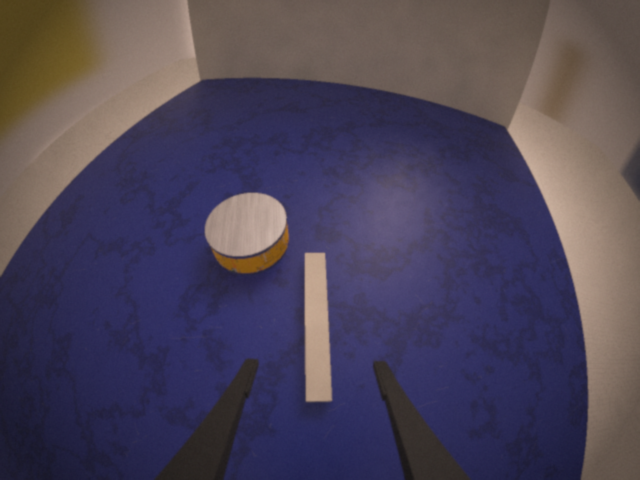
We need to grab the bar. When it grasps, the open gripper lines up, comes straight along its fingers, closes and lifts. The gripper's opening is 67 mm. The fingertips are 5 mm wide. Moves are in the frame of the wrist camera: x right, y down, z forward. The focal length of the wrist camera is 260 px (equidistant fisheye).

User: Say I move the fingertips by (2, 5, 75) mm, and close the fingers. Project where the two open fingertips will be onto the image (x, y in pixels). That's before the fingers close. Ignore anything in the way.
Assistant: (281, 328) and (358, 329)

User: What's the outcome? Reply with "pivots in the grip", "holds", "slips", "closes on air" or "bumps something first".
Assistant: holds
